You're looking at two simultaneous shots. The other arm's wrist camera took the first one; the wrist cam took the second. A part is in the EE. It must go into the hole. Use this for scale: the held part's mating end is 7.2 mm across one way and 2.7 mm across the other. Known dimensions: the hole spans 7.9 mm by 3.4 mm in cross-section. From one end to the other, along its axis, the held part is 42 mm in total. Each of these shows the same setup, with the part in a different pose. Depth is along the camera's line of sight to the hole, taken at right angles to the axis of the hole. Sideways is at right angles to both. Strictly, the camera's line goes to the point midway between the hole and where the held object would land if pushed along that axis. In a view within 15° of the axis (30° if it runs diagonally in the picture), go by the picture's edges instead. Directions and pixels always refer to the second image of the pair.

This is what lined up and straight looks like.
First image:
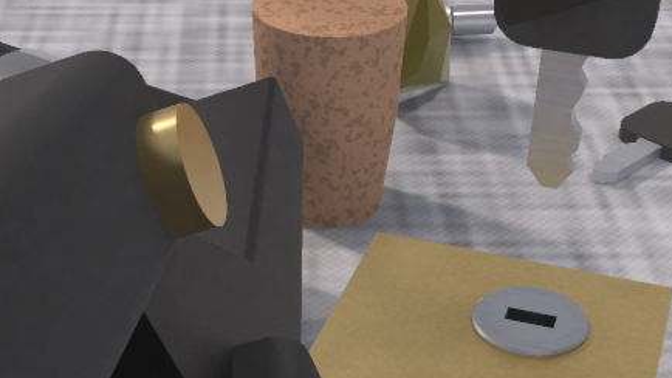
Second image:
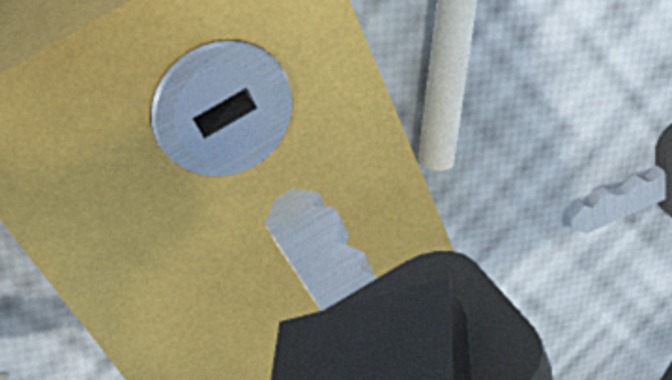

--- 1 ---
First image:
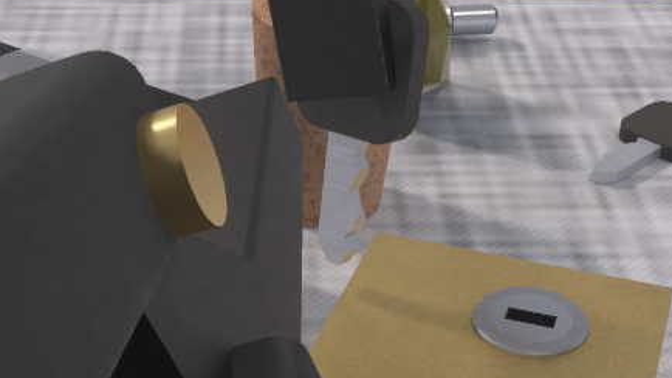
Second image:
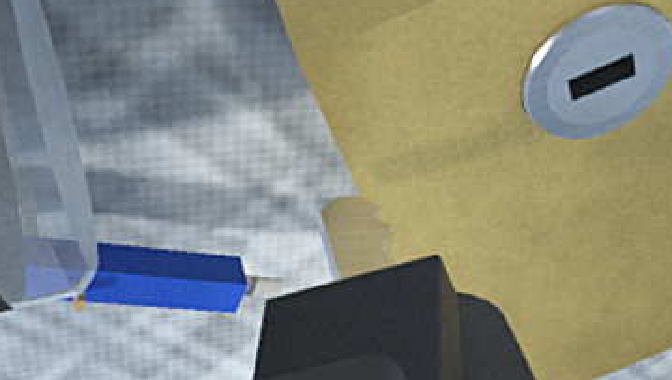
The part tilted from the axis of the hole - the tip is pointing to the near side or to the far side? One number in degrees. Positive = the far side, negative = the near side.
15
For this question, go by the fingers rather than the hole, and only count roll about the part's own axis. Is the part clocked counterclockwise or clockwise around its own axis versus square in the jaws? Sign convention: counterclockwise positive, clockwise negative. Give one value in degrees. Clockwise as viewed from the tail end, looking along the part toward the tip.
-23
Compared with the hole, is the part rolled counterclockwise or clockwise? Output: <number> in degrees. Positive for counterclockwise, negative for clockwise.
-23
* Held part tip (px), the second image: [347, 206]
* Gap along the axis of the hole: 3 mm

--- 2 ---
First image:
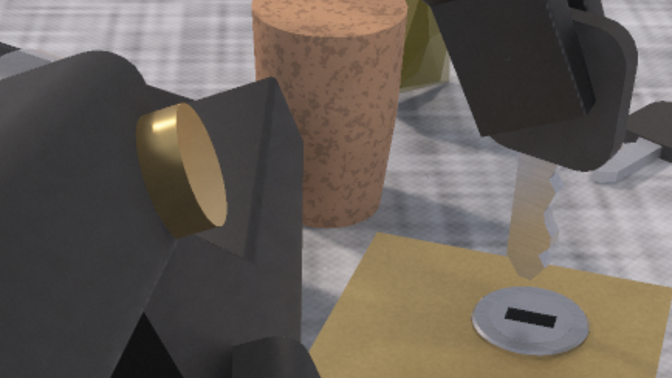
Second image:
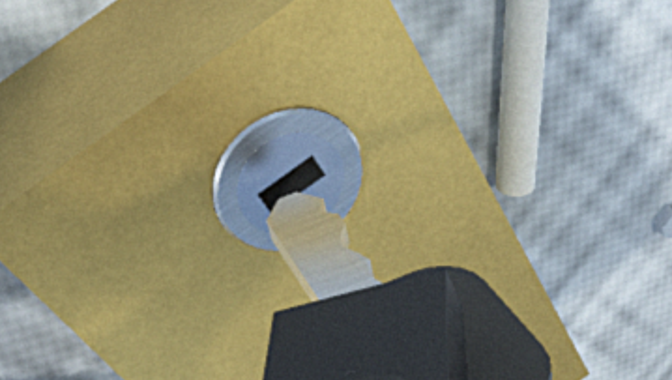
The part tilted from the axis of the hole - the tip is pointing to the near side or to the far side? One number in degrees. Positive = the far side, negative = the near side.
0
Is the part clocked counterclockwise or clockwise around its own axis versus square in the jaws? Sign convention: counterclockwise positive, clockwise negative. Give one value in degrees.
-11
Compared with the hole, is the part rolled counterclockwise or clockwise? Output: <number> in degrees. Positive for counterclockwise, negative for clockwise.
-18
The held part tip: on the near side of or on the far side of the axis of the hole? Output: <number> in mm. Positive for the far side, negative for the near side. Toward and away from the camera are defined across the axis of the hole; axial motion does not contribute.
-2
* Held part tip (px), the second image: [290, 205]
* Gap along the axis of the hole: 7 mm

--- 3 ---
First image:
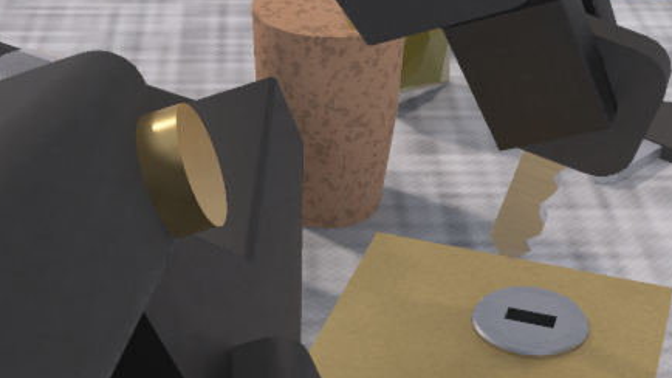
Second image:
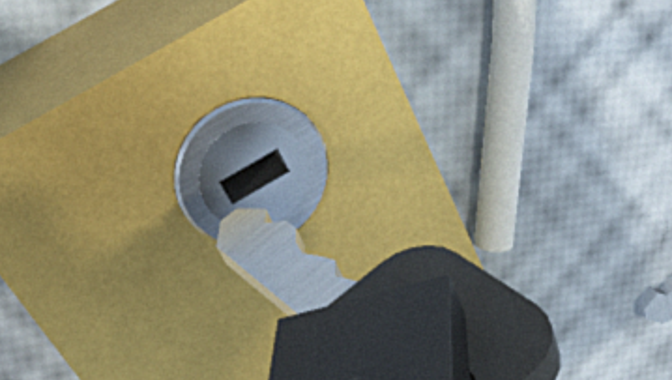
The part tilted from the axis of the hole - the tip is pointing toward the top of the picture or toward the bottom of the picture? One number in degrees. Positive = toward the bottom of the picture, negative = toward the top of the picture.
-5
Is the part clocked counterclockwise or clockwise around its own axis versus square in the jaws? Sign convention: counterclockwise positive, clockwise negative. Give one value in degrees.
-1
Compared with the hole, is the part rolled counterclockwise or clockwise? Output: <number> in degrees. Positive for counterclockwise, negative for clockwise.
0
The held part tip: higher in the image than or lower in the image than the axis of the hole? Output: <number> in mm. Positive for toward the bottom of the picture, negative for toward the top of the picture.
1
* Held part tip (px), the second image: [233, 223]
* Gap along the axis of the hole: 11 mm
